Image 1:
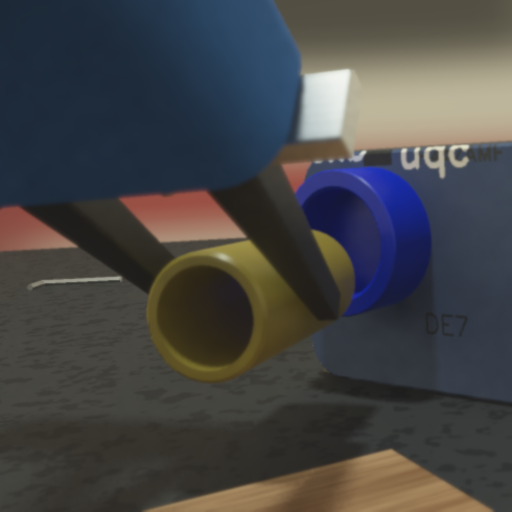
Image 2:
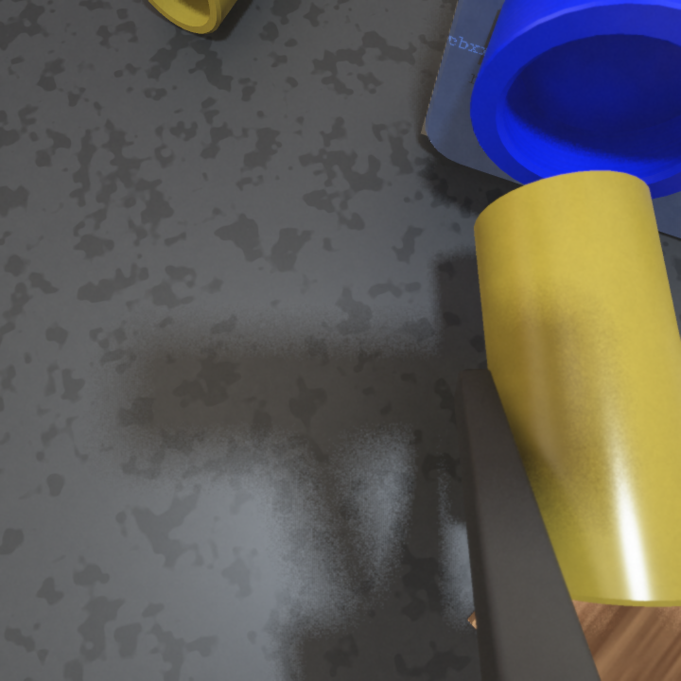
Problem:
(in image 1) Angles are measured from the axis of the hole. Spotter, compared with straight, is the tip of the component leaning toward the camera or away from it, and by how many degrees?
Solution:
Away from the camera, 21°

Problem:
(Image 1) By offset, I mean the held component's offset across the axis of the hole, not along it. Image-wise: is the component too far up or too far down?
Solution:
Too far down

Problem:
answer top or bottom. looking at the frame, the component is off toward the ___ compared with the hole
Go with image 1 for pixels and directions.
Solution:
bottom
